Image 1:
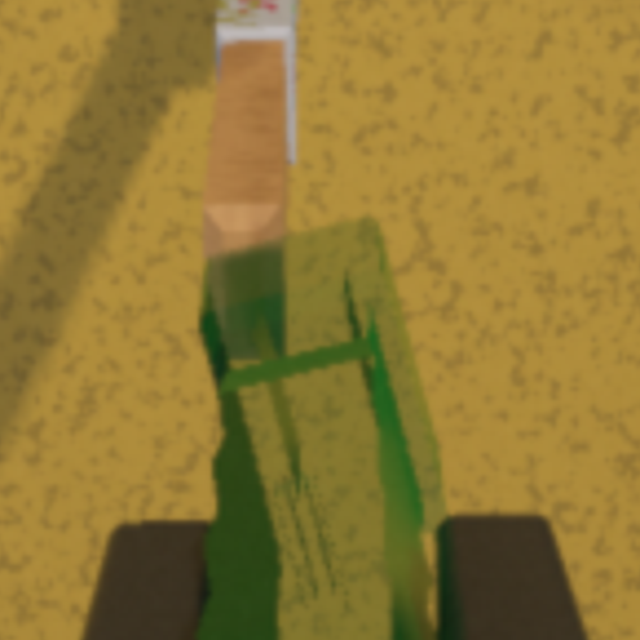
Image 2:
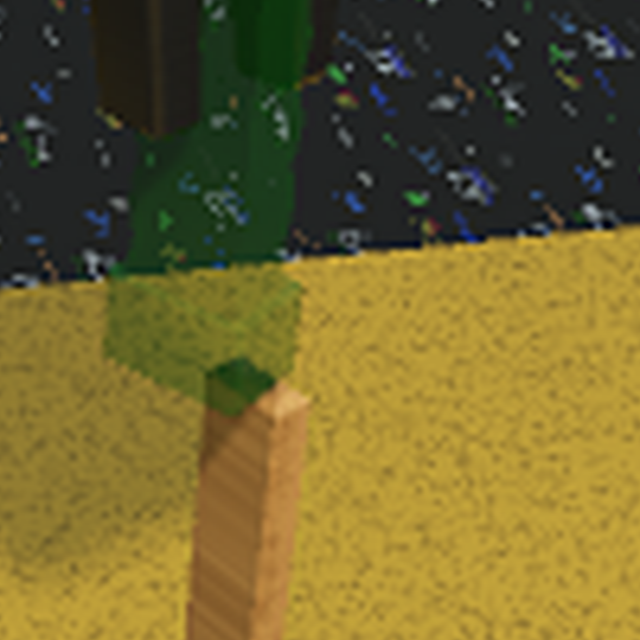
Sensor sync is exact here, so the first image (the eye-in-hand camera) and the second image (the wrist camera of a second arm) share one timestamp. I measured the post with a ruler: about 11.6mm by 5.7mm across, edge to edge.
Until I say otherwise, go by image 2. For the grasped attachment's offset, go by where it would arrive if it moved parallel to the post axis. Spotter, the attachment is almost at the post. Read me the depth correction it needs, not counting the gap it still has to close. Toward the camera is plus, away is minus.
-0.7 mm
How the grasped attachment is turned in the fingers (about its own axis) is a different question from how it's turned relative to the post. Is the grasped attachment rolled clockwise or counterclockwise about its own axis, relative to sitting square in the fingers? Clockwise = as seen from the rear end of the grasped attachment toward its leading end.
Counterclockwise
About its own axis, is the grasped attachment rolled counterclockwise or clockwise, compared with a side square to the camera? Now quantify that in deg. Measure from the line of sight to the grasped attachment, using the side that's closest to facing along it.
Clockwise, 32.5 degrees
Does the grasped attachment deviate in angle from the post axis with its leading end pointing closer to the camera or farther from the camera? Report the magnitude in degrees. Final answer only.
0.0 degrees
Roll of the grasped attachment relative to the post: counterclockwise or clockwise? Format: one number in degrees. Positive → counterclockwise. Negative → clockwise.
13.1
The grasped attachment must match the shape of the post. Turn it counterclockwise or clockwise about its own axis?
Clockwise
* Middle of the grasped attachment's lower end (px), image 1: [322, 357]
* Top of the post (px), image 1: [243, 289]
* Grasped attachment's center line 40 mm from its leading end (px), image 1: [328, 623]
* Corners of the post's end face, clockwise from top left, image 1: [222, 230], [261, 229], [265, 347], [226, 348]
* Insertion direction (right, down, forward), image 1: [0.01, -0.15, 0.99]
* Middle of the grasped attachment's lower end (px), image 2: [198, 362]
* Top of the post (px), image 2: [259, 376]
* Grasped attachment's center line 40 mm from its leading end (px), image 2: [223, 55]
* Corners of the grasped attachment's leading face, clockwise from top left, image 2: [99, 356], [165, 308], [297, 368], [233, 420]
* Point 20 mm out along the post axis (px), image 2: [273, 230]
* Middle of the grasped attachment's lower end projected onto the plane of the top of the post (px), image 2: [197, 374]
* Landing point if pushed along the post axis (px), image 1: [321, 348]
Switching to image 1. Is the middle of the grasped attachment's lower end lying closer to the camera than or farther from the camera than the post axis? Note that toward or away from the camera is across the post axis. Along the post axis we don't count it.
Farther
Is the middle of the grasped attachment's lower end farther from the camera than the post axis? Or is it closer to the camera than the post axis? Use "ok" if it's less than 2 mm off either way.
Farther
